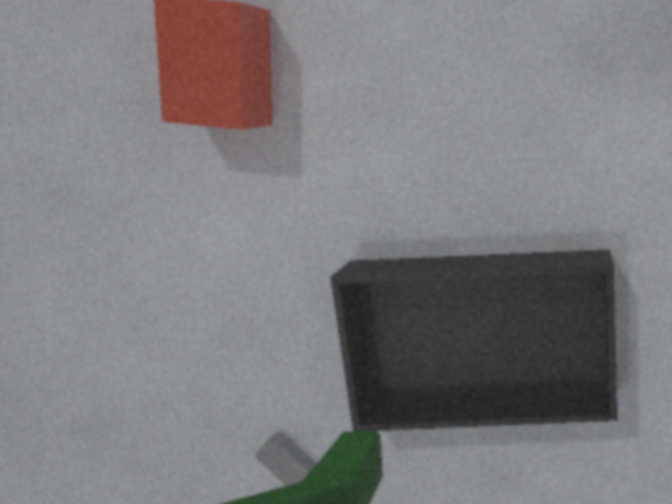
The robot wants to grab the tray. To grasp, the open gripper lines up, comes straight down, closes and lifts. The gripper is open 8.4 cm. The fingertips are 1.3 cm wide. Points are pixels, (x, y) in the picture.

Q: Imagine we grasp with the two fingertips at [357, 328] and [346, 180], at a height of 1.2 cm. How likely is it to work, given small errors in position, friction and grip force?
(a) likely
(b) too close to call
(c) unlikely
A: c
